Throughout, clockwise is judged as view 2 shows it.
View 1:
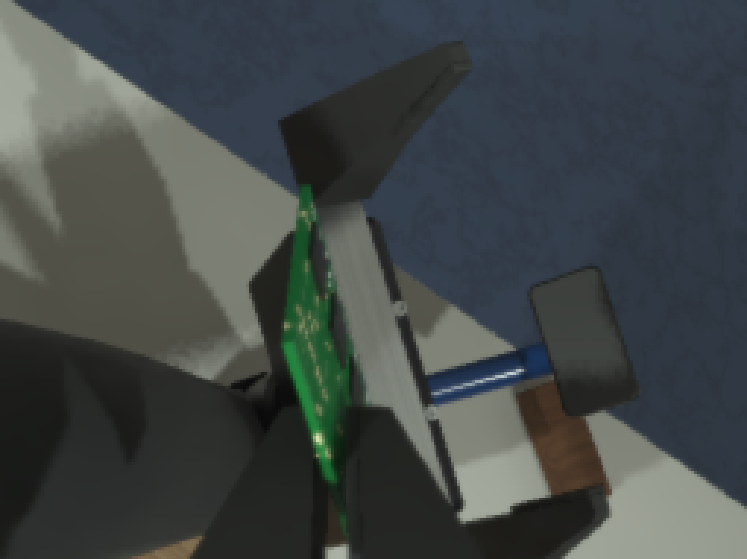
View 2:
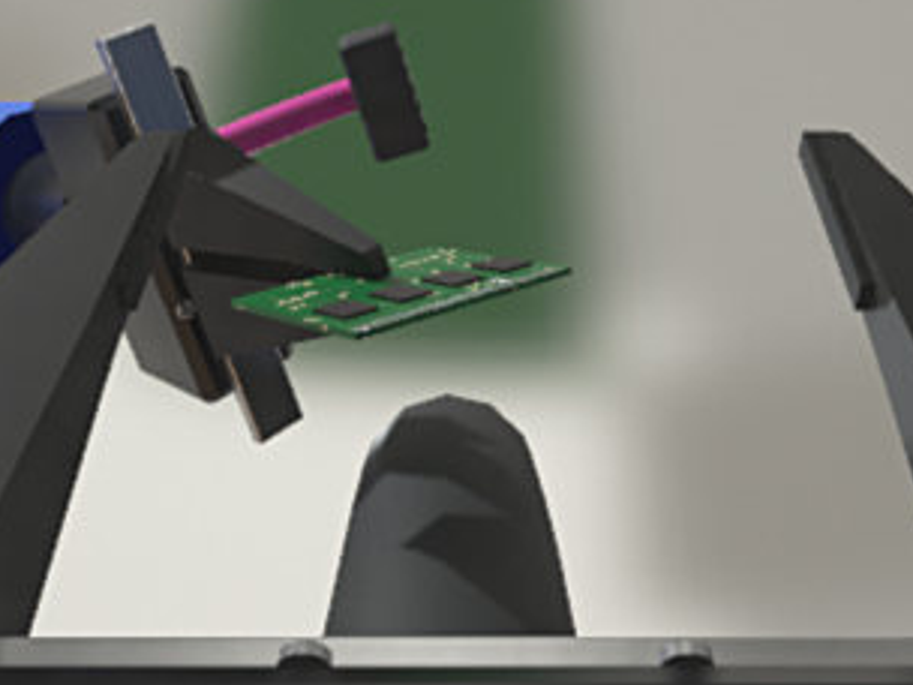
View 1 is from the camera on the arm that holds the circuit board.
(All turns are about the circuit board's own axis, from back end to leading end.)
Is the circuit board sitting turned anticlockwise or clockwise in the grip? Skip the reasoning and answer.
clockwise
